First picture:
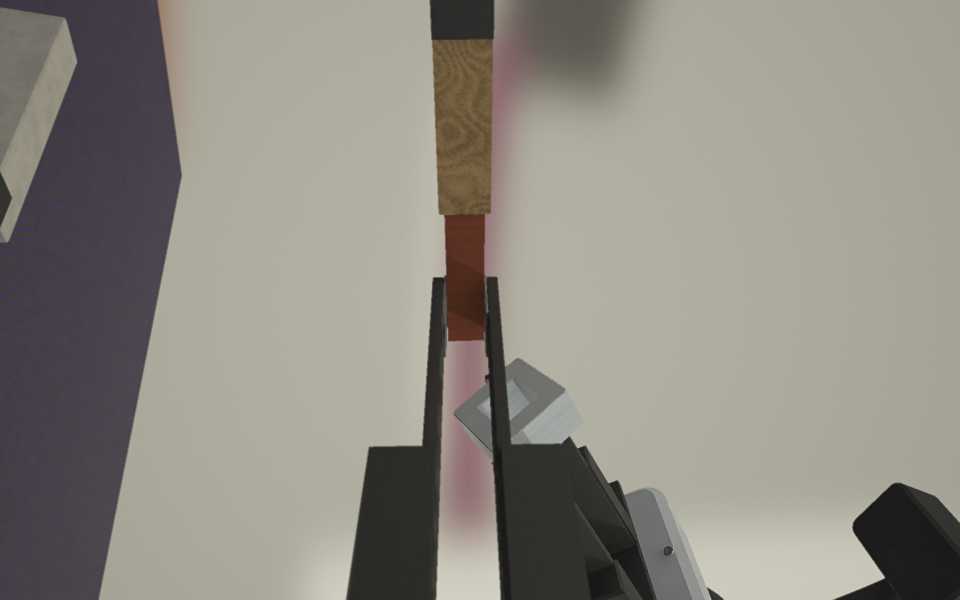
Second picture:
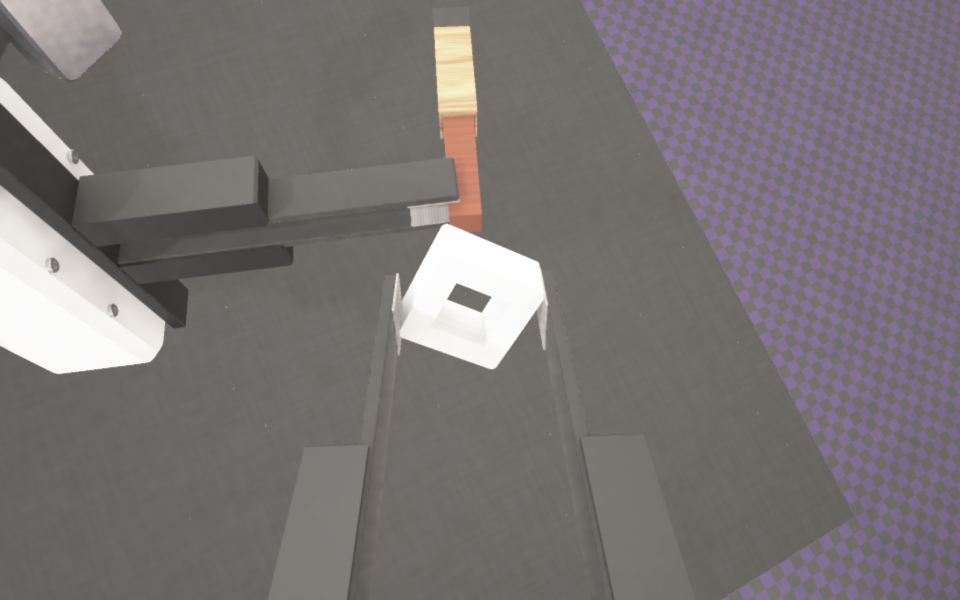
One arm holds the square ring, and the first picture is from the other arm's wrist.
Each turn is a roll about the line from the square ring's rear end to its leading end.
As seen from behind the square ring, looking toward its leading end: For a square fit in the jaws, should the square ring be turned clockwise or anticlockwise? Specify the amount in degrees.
28° anticlockwise
